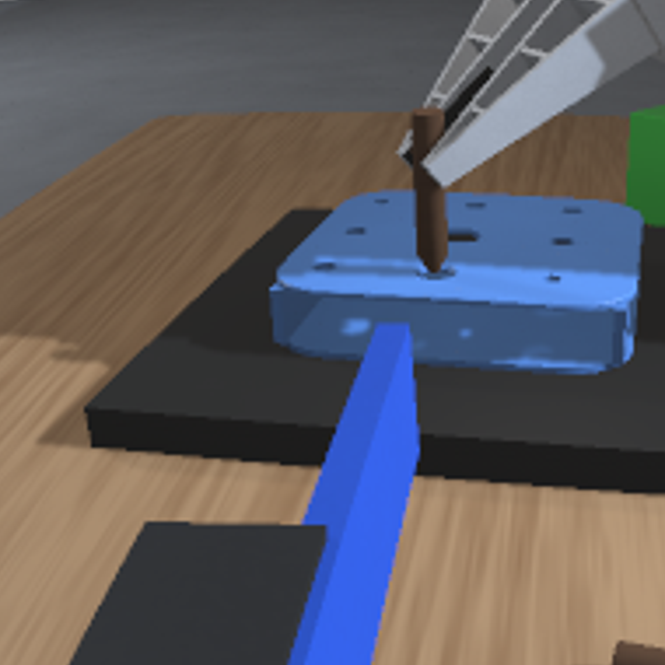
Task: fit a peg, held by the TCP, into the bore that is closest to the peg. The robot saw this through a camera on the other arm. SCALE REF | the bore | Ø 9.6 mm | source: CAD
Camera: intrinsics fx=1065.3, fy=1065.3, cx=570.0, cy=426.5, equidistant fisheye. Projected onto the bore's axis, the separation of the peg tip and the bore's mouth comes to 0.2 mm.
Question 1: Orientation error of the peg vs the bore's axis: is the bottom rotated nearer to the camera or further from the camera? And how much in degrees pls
3° further
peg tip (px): (433, 271)
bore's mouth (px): (435, 272)
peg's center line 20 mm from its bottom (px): (430, 198)
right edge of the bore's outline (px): (454, 271)
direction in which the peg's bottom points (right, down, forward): [-0.01, 0.85, 0.53]
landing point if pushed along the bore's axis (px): (433, 272)
